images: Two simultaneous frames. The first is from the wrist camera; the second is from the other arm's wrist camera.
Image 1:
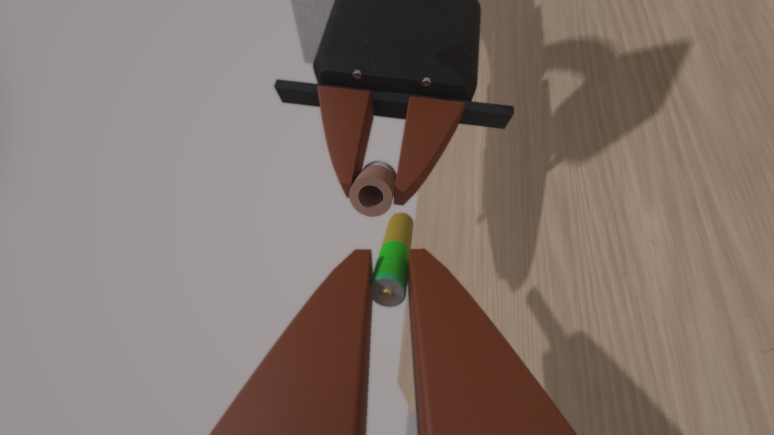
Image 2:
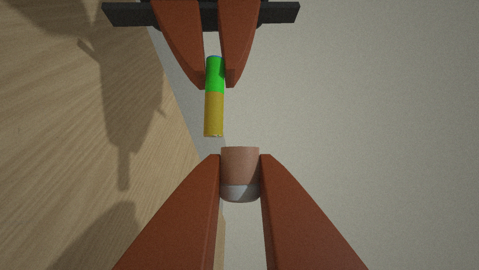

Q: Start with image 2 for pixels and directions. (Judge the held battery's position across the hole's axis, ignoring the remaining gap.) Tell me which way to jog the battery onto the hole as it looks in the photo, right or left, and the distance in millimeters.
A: Right, 14.1 millimeters

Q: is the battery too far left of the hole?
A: yes

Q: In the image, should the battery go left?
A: No

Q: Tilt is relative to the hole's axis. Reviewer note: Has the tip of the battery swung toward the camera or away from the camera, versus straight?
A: The tip has swung 4° away from the camera.

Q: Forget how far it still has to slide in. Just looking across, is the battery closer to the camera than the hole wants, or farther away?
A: farther away
